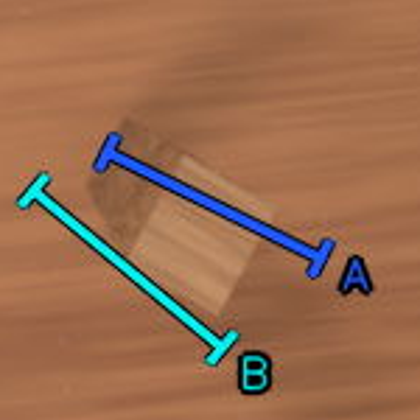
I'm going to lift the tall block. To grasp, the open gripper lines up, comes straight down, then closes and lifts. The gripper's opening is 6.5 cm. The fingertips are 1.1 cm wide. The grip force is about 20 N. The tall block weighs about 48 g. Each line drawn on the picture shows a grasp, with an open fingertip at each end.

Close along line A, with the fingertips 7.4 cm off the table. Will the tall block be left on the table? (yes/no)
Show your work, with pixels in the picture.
Open fingertips: (107, 152) and (320, 258)
Way in: clear.
The fingers overlap it by 4.8 cm from their tips.
Width at the pads: 2.9 cm
Once gripped, the pads press on it head-on.
Weight: about 48 g
Center of mass: (160, 194), 0.5 cm horizontally from the middle of where it's gripped
The pads can hold that.
Answer: no
